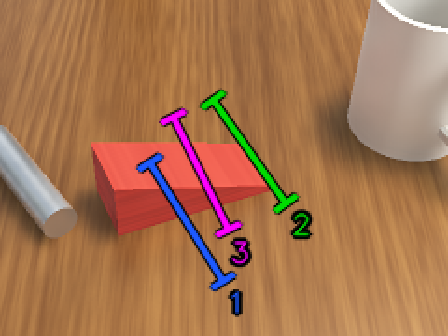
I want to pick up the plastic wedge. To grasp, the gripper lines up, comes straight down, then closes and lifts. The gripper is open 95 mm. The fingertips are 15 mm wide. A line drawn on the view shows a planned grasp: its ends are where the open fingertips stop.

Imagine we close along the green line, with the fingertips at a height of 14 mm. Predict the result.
The fingers miss it, and close on air.
